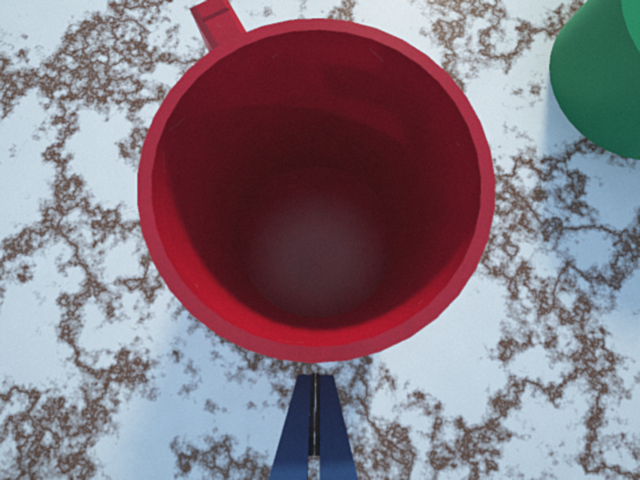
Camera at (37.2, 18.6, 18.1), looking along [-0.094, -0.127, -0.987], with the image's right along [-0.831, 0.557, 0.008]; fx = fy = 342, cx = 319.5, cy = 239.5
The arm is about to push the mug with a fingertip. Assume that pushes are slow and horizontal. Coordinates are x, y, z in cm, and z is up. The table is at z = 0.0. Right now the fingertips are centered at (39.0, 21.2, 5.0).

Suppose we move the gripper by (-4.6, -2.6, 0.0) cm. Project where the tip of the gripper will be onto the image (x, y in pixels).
(376, 252)

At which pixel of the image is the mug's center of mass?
(310, 212)

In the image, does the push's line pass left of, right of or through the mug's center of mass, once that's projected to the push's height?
Right of it

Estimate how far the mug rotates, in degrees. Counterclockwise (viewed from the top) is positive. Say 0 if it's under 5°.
25
